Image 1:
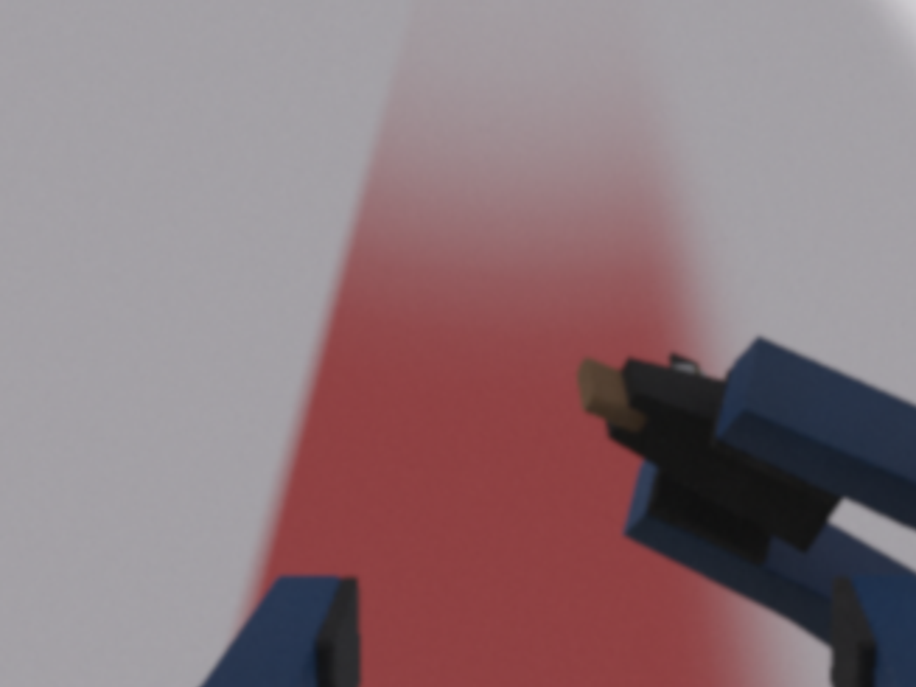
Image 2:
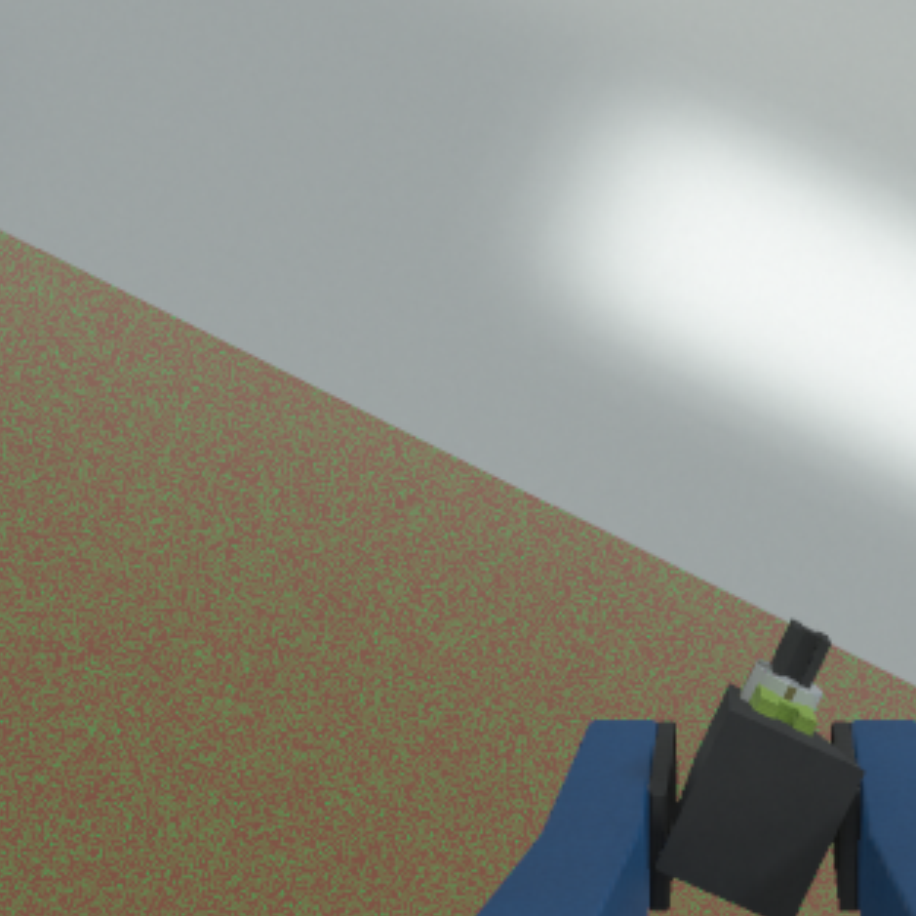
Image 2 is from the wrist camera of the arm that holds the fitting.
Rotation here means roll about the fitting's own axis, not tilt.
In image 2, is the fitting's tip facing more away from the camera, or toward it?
Away

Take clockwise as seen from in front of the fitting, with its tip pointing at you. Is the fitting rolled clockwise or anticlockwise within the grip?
Anticlockwise

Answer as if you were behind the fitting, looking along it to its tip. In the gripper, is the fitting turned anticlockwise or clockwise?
Clockwise

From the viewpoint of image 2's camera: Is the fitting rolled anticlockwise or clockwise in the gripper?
Clockwise

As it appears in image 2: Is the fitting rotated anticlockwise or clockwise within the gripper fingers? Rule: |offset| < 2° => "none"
Clockwise
